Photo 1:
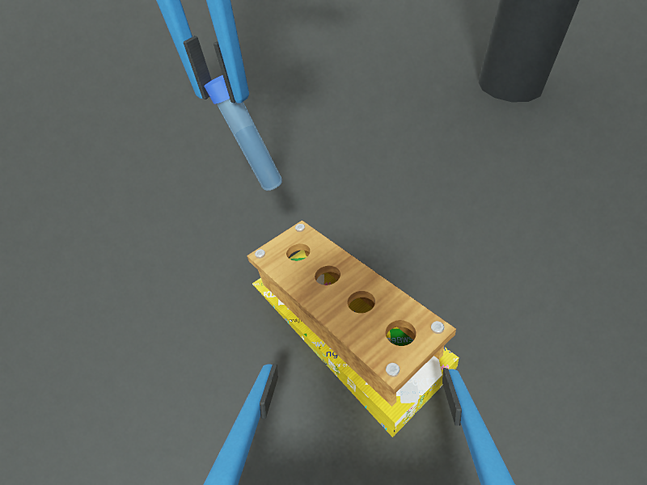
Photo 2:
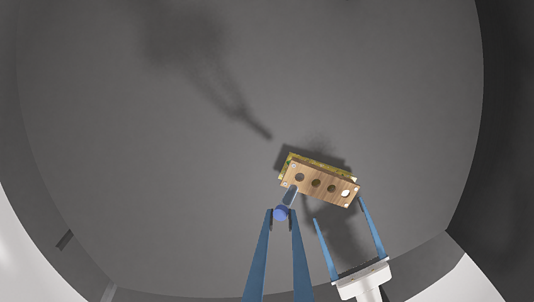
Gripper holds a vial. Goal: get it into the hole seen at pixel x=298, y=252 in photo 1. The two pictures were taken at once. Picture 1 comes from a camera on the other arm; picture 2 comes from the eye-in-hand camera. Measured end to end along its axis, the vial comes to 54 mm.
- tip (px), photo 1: [273, 185]
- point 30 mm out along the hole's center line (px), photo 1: [287, 209]
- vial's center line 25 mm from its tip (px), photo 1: [249, 140]
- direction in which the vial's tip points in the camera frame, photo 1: [0.37, 0.76, 0.53]
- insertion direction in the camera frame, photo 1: [0.13, 0.72, 0.68]
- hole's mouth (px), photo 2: [299, 177]
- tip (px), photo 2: [293, 187]
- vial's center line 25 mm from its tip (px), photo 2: [288, 198]
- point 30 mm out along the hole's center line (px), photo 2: [301, 188]
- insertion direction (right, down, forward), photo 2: [0.07, -0.31, 0.95]
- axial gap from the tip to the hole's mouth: 38.5 mm
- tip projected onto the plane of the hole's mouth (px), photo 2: [292, 173]
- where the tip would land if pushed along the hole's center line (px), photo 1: [288, 240]
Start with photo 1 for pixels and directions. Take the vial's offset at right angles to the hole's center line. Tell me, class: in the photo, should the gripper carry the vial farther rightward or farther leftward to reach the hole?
It should carry it farther rightward.
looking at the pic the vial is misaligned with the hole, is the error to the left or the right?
to the left
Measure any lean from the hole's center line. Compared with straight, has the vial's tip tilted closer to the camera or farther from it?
Closer to the camera.
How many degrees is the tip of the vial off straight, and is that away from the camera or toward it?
11°, toward the camera
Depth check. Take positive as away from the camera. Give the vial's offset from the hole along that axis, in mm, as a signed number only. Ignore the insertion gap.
+10.9
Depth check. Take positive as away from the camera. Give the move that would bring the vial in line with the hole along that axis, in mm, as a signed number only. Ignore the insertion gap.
-10.9
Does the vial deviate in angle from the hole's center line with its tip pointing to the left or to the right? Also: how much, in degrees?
12° right
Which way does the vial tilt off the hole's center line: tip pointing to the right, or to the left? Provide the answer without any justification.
right
